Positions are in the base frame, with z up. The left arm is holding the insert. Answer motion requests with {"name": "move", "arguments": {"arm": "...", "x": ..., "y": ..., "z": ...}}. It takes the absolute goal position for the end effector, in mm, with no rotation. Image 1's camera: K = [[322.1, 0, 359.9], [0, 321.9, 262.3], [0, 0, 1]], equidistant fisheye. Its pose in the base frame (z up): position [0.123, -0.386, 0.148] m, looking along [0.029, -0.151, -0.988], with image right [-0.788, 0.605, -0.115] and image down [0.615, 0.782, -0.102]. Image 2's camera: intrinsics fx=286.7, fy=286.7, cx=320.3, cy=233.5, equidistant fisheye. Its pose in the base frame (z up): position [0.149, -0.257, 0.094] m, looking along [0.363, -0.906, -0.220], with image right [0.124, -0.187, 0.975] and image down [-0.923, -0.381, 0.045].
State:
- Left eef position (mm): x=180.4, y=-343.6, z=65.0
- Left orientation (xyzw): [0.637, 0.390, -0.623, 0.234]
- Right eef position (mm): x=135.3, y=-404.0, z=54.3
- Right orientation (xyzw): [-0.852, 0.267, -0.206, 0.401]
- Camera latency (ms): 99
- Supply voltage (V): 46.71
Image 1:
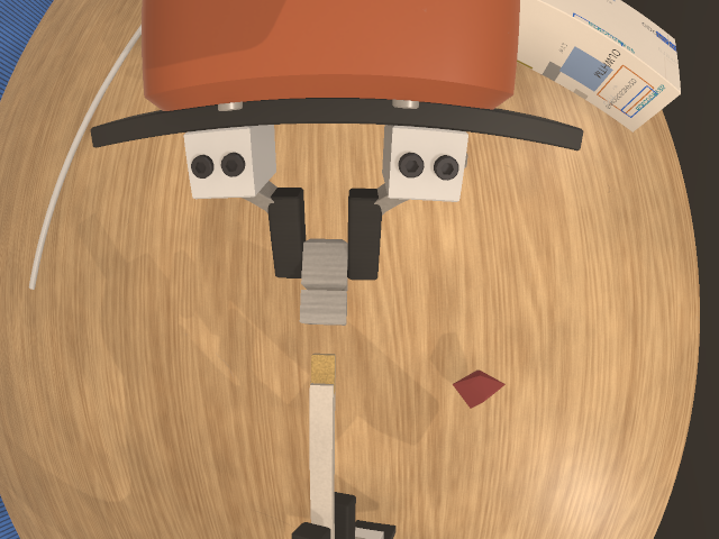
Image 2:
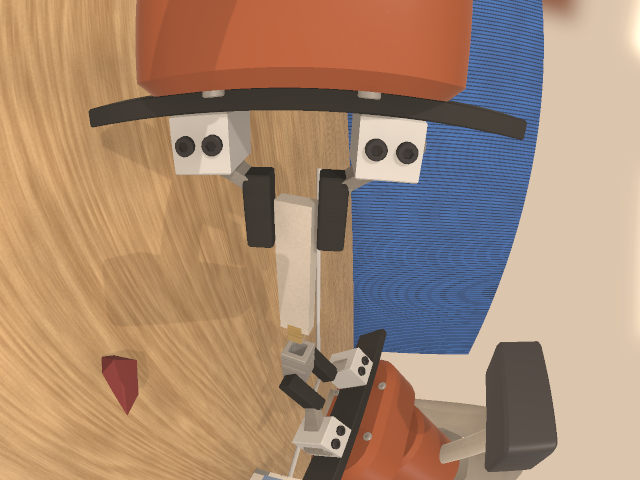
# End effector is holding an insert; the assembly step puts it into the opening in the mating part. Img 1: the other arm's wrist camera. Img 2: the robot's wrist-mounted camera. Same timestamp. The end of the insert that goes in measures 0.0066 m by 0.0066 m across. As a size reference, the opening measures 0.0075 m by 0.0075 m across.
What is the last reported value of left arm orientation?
[0.637, 0.390, -0.623, 0.234]
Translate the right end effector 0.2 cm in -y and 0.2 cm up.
{"name": "move", "arguments": {"arm": "right", "x": 135.3, "y": -406.0, "z": 56.3}}
